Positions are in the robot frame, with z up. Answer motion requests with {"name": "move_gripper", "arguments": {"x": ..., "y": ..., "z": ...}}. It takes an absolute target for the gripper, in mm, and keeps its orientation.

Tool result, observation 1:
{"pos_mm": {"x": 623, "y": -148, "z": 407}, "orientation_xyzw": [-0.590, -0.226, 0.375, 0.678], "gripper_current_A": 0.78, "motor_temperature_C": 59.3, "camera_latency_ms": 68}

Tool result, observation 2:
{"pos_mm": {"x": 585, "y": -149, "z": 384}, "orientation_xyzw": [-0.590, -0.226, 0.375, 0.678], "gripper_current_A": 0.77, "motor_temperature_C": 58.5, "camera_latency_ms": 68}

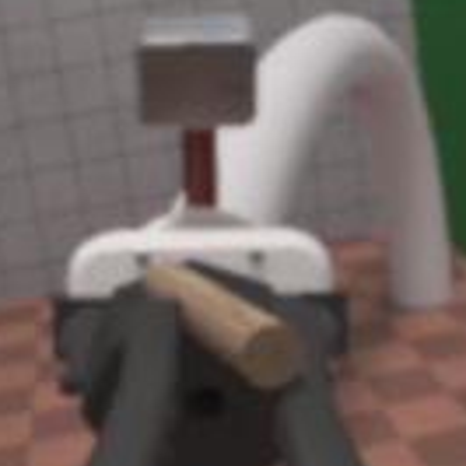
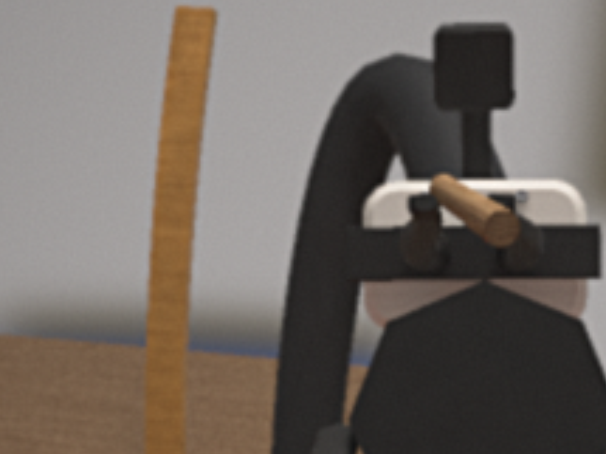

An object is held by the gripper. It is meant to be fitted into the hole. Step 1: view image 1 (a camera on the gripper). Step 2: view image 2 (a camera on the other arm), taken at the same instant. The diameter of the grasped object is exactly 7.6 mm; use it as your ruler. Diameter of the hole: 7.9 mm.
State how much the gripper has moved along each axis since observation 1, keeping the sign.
{"x": -38, "y": -1, "z": -23}

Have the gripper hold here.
{"name": "move_gripper", "arguments": {"x": 585, "y": -149, "z": 384}}
